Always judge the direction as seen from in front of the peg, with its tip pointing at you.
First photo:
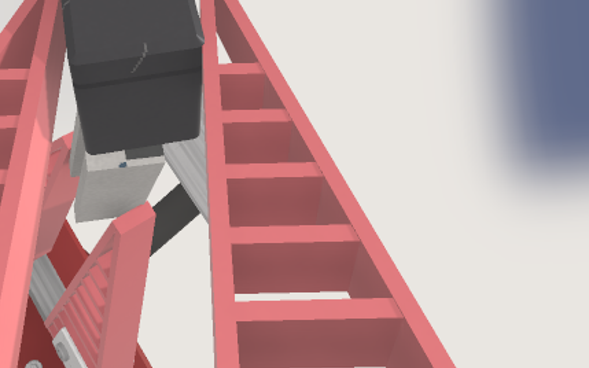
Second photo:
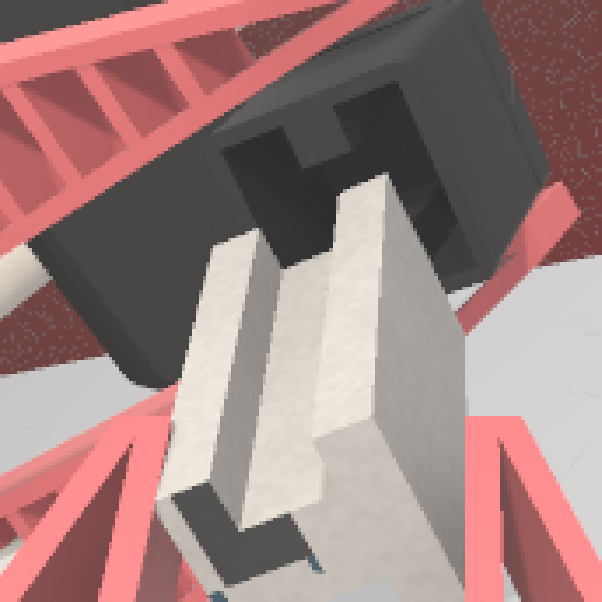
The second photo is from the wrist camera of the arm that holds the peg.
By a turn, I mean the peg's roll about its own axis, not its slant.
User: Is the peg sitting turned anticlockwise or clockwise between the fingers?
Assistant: clockwise

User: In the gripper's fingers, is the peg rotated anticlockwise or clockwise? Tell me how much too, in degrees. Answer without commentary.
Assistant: clockwise, 23.5°

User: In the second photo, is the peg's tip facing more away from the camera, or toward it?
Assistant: away
